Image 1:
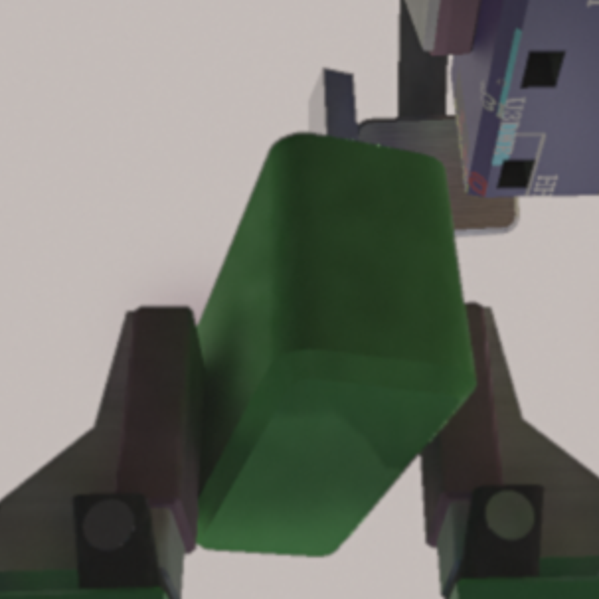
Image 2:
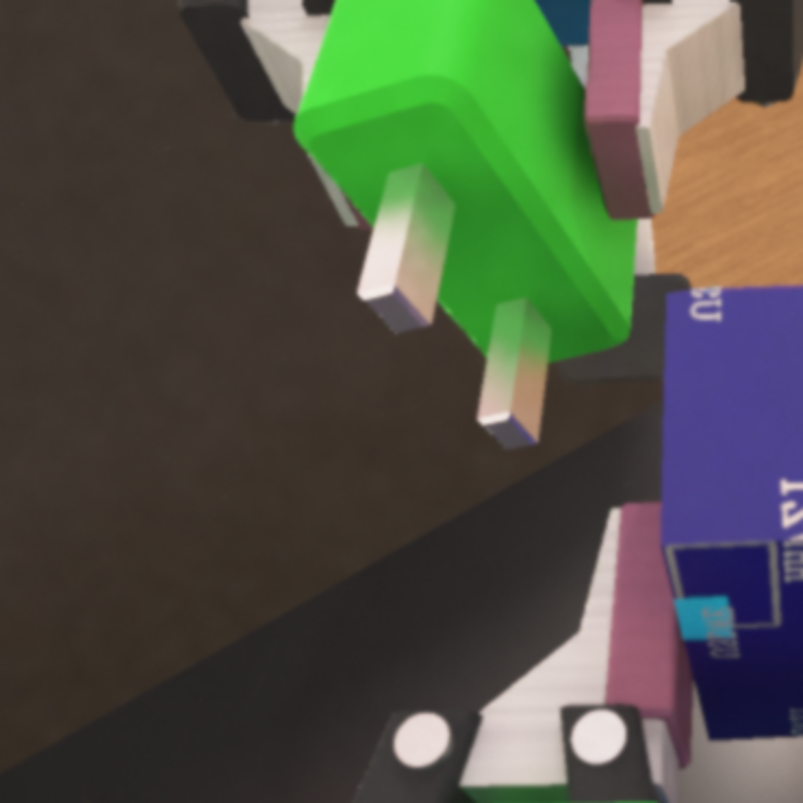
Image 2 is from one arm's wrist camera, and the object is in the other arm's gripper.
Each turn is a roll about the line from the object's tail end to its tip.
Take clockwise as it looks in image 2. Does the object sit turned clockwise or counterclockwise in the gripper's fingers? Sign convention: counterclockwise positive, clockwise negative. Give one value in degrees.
17
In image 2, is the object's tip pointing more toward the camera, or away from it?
Toward
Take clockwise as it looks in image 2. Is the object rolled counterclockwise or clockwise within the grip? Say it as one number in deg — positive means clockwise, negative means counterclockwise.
-17
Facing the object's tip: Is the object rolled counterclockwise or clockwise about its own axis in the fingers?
Counterclockwise
